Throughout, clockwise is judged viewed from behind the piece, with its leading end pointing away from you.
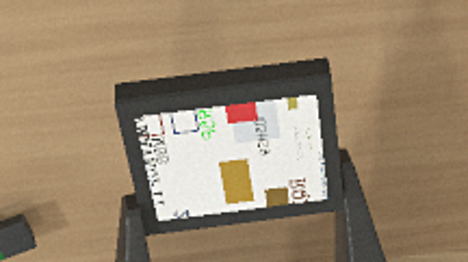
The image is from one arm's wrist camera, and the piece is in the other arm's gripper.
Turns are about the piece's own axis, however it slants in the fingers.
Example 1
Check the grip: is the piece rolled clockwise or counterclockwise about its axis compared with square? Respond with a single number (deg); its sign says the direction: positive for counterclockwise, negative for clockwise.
10
